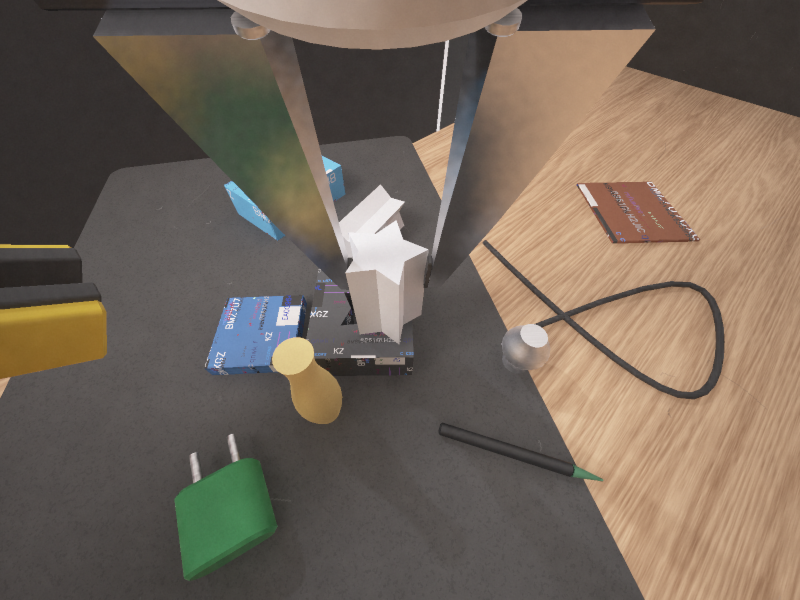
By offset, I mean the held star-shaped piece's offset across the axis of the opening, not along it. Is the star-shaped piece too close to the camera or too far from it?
Too close

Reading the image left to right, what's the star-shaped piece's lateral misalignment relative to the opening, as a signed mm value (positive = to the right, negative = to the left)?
+11 mm

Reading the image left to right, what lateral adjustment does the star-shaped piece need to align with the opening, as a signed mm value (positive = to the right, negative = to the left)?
-11 mm

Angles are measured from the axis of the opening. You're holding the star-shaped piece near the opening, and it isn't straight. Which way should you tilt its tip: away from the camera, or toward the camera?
toward
